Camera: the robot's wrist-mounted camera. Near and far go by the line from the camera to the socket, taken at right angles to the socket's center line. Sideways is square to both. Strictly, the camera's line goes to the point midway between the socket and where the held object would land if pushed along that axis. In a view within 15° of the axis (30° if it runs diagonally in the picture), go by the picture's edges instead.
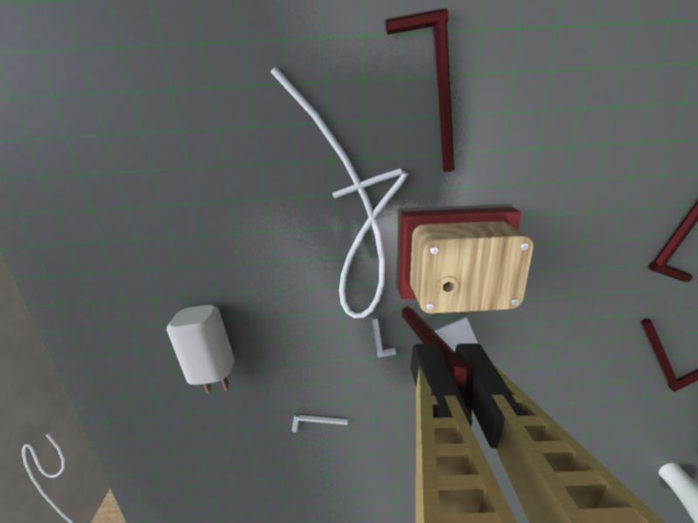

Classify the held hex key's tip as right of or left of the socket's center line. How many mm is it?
25 mm left

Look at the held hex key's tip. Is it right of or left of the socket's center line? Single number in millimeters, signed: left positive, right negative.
+25

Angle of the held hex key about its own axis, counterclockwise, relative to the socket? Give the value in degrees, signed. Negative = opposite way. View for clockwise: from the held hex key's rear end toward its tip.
-3

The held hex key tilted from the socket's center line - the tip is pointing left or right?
left

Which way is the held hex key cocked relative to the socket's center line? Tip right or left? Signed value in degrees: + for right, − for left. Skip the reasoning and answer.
-8

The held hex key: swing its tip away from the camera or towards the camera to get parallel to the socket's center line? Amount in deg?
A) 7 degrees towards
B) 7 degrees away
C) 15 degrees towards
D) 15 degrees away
C

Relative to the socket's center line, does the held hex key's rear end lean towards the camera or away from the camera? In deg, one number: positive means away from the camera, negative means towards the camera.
-15

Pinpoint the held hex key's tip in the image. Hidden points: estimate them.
(407, 312)

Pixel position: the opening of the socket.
(448, 287)

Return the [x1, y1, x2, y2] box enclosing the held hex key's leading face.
[402, 307, 412, 317]

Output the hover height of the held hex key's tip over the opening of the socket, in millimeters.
19

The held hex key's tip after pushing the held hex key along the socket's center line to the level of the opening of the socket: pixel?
(400, 294)
